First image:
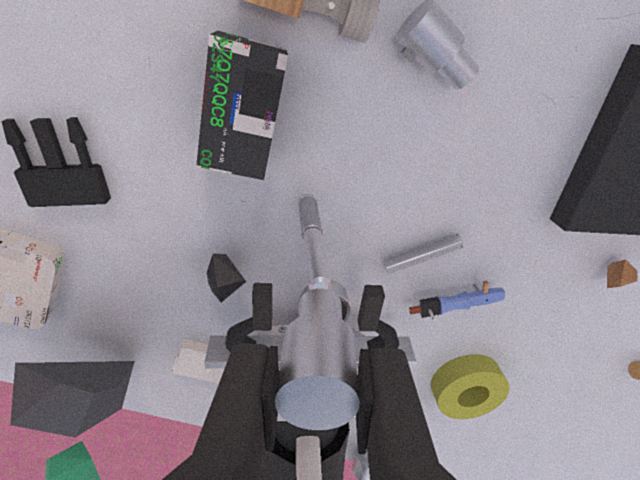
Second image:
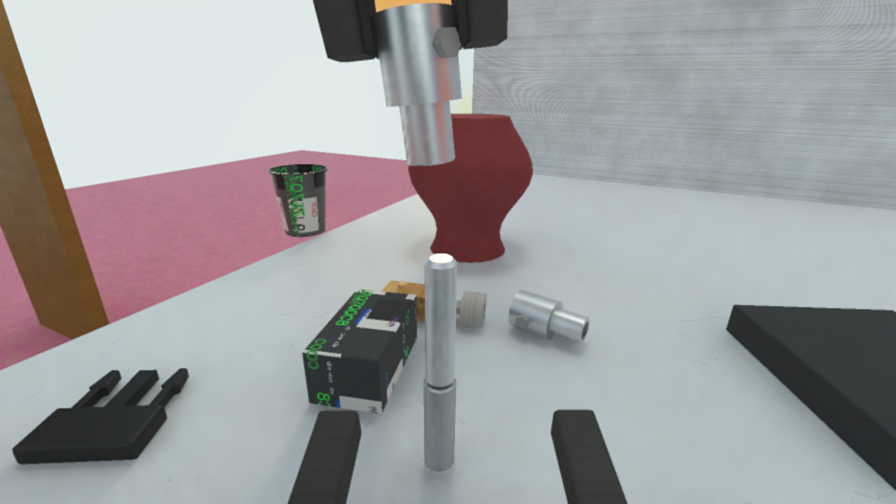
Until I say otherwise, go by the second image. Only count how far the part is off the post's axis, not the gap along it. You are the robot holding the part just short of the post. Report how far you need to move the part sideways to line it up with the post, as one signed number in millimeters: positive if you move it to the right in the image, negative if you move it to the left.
+2.8 mm
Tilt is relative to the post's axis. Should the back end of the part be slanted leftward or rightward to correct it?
It should be slanted rightward.
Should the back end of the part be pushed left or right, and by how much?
Right, 7°
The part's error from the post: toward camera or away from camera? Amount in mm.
Away from camera, 12.2 mm.
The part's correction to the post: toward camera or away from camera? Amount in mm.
Toward camera, 12.2 mm.
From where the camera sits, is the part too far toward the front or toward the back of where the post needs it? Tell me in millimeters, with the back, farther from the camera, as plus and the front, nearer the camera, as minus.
+12.2 mm
